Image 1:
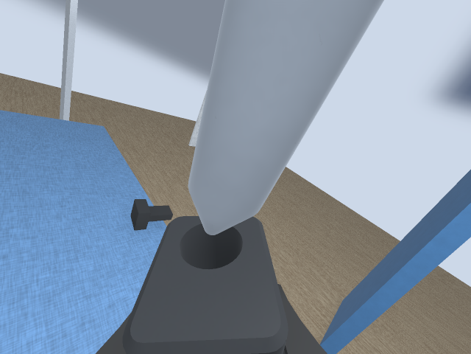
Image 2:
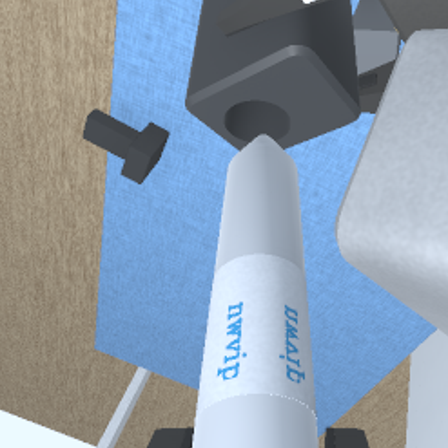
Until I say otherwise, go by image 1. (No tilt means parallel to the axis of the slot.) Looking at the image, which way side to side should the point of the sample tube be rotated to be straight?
Right
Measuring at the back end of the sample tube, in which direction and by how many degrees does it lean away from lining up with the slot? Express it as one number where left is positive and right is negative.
-14°
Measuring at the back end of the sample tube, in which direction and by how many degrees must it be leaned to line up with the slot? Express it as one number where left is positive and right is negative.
+14°
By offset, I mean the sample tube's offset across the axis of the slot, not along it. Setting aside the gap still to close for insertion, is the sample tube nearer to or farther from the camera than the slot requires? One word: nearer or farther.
nearer
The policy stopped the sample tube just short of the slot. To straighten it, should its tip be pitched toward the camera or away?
Its tip should be pitched toward the camera.
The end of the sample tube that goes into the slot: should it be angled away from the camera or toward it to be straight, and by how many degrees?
Toward the camera, 15°
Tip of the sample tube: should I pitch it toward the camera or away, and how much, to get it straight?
Toward, 15°
